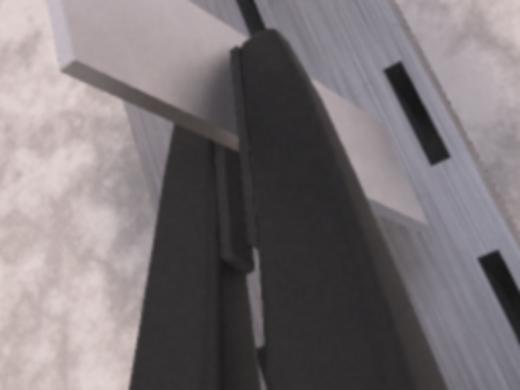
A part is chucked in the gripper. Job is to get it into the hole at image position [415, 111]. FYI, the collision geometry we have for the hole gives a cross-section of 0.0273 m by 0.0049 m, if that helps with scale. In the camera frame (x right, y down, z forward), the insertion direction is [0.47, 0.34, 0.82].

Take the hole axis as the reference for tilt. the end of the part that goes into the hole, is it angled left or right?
right
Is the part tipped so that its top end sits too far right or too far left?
left
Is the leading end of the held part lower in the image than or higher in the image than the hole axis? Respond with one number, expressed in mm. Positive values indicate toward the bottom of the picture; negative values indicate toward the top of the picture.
20
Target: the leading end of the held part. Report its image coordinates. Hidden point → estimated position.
(400, 175)
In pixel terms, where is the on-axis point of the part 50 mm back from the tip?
(268, 103)
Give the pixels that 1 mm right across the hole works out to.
4.4
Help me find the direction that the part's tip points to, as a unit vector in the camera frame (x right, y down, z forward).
[0.64, 0.31, 0.70]
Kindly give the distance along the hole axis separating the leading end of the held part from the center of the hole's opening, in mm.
19 mm
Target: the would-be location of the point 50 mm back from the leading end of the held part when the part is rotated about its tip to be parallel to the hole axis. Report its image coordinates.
(326, 95)
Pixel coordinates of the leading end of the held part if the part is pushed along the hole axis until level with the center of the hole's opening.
(419, 196)
